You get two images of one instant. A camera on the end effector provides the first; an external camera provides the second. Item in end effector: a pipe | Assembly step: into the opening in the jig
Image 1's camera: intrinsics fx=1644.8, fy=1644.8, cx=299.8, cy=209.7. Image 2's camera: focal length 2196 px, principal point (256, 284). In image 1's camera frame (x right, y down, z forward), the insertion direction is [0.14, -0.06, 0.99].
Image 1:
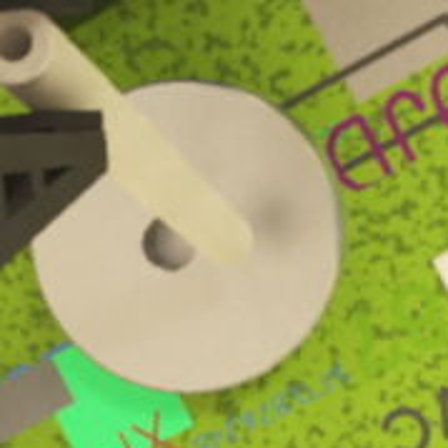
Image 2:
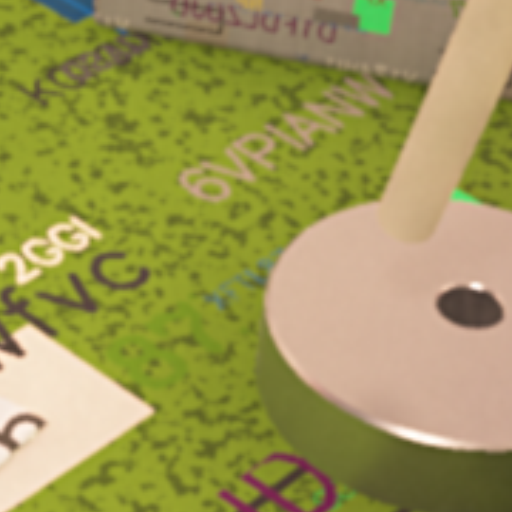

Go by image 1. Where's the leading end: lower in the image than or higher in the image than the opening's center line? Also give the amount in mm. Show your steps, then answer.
Leading end at (227, 240), opening at (168, 243)
Gap along the axis ≈ 20.1 mm
Pushed straight in, it lands at (248, 231)
Its miss has a component of 12.2 px up in the image
Scale that way ≈ 5.62 px/mm
Offset = 12.2 / 5.62 = 2.2 mm
Answer: 2.2 mm higher

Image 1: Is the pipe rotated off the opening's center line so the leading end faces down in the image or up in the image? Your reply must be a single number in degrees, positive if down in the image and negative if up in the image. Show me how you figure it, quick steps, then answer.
Leading end at (227, 240)
50 mm back along its center line: (151, 170)
If it were straight, that would be at (159, 270)
The difference has a component of 99.2 px up in the image
At about 7.4 px/mm, that's 99.2 / 7.4 = 13.4 mm
Its tail end leans asin(13.4 / 50) = 16° that way, so its leading end points down in the image
Answer: 16

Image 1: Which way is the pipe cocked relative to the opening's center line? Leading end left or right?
right

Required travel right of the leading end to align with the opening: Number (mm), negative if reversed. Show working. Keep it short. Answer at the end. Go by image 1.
Leading end at (227, 240), opening at (168, 243)
Gap along the axis ≈ 20.1 mm
Pushed straight in, it lands at (248, 231)
Its miss has a component of 80.0 px right
Scale that way ≈ 5.54 px/mm
Offset = 80.0 / 5.54 = 14.4 mm
Answer: -14.4
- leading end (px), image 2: (406, 218)
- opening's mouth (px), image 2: (470, 306)
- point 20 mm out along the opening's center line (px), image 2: (494, 196)
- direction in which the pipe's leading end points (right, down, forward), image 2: [-0.22, 0.58, 0.78]
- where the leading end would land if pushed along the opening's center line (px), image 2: (385, 330)
